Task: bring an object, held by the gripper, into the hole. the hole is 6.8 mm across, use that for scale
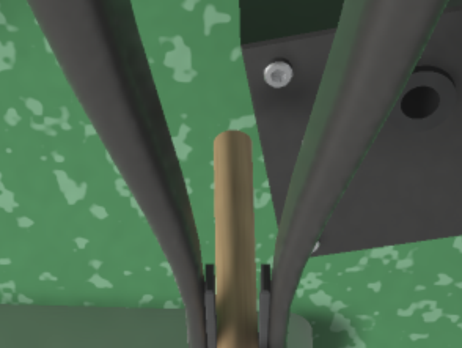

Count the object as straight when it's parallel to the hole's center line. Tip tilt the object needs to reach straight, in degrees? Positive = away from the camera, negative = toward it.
+9°
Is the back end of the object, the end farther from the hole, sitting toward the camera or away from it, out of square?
Away from it
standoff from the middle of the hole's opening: 8 mm
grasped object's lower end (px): (232, 140)
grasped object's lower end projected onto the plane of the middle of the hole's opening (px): (232, 107)
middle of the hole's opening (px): (420, 102)
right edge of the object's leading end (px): (247, 138)
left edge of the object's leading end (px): (218, 141)
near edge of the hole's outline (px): (420, 86)
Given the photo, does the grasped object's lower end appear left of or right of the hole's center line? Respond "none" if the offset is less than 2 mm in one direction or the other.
left
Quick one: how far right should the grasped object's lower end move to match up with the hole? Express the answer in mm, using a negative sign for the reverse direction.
+33
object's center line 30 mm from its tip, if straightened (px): (235, 274)
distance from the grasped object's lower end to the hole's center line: 33 mm
